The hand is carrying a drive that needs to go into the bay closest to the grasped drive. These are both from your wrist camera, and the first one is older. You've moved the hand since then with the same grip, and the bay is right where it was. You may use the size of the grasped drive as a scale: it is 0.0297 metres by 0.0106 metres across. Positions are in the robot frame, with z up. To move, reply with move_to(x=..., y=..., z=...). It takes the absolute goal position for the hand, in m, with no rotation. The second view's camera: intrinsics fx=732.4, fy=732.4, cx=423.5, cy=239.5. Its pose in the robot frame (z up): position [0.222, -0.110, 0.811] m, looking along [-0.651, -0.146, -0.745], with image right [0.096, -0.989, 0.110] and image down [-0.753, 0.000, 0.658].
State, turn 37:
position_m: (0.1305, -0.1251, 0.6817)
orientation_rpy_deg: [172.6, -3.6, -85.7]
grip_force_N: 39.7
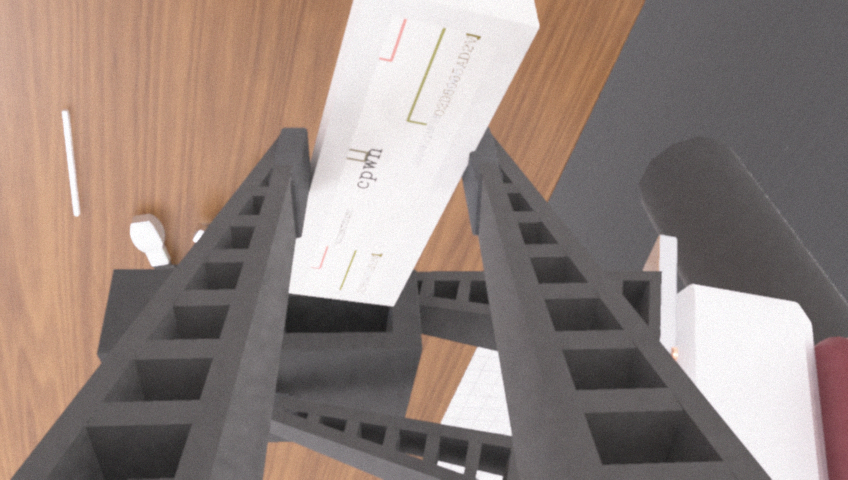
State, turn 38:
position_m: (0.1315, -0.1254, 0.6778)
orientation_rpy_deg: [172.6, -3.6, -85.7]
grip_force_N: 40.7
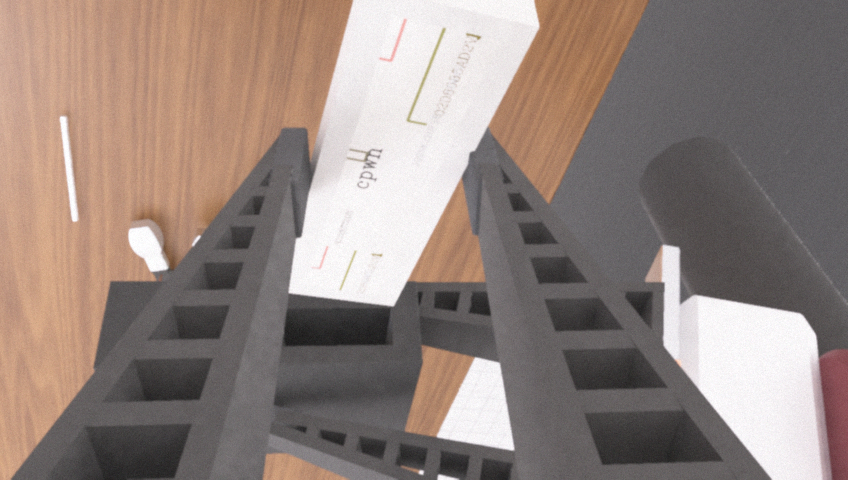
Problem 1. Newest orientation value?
[172.6, -3.6, -85.7]

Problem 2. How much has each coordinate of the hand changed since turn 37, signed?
(0.0010, -0.0003, -0.0039)

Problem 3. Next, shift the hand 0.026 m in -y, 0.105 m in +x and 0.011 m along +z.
move_to(x=0.2365, y=-0.1514, z=0.6888)
